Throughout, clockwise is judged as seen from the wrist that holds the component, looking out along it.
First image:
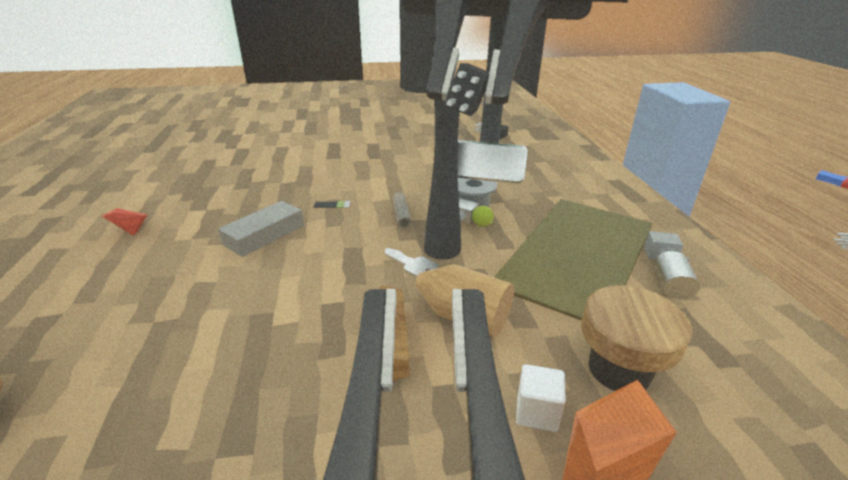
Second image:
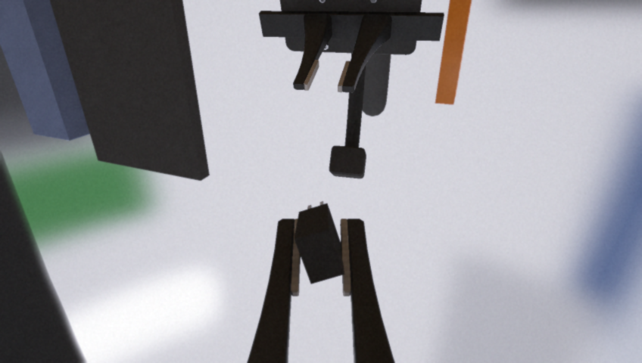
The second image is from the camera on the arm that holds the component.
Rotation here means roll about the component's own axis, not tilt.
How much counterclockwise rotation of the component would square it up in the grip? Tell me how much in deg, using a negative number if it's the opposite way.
-18
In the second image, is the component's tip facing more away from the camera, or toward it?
Away
